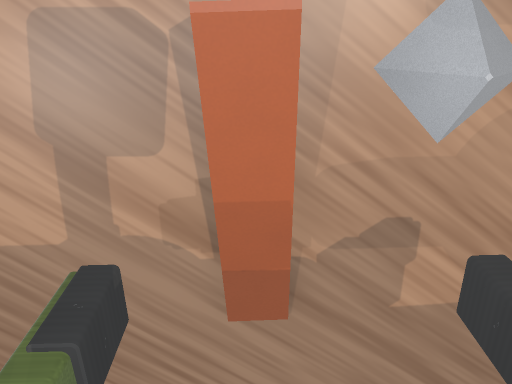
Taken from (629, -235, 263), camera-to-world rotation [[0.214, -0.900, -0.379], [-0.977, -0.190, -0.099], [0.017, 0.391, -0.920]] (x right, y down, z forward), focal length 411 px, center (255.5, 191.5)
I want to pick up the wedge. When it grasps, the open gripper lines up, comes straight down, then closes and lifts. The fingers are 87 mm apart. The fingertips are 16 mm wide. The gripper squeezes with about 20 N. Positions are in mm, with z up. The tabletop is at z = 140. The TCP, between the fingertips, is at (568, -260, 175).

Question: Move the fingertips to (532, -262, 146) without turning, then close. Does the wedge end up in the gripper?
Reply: No

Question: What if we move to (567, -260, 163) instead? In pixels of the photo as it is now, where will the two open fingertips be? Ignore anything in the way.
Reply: (136, 272) and (438, 264)

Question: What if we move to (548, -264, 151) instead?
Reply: (152, 300) and (413, 293)
